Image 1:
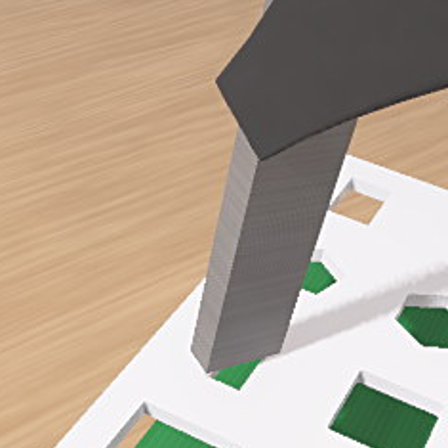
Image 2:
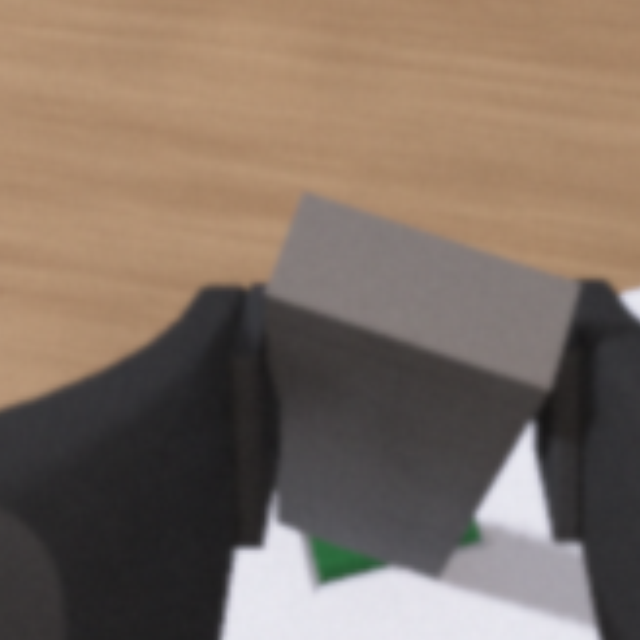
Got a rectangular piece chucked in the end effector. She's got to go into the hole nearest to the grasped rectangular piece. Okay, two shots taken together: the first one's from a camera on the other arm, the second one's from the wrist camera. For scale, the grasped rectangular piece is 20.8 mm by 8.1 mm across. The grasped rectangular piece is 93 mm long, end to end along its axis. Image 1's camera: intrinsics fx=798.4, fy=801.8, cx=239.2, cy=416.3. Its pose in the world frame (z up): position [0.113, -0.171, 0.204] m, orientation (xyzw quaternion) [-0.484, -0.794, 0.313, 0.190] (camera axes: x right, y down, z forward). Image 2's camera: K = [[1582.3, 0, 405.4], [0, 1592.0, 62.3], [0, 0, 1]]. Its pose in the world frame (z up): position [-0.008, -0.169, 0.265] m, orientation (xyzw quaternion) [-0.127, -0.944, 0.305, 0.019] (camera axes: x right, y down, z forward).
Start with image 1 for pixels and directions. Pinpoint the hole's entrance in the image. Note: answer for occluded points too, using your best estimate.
(244, 354)

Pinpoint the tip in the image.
(235, 351)

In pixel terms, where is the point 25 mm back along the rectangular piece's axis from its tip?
(257, 270)

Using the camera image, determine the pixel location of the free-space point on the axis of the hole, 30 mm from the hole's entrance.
(257, 256)

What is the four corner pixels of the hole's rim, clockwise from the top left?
(249, 322), (278, 335), (239, 387), (209, 374)

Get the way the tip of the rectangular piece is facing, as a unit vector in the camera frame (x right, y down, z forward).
[-0.20, 0.64, 0.74]

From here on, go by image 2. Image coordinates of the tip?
(367, 520)

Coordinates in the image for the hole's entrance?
(393, 528)

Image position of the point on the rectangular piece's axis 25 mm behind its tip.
(376, 480)

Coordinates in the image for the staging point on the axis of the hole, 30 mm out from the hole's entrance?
(387, 460)

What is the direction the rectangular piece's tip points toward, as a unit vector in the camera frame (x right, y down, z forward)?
[-0.06, 0.43, 0.90]

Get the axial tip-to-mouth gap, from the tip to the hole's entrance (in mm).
2.8

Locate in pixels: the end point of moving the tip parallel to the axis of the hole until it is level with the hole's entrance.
(367, 525)

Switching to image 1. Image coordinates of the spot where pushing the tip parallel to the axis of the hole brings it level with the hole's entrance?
(234, 359)

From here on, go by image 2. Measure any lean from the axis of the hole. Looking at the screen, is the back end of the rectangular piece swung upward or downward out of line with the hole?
downward

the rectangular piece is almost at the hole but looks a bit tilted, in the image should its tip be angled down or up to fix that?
its tip should be angled down.

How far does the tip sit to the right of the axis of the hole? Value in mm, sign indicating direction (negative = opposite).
-3.2

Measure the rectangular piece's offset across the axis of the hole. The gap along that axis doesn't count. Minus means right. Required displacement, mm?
-3.2 mm

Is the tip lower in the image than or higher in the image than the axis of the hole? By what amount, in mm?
0.4 mm higher

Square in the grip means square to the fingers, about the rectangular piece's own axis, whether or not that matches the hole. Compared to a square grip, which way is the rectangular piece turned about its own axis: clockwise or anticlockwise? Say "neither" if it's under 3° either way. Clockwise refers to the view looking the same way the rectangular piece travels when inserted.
clockwise

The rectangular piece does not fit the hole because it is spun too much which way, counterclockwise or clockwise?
clockwise

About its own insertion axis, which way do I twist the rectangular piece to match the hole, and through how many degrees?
Counterclockwise, through 33 degrees.
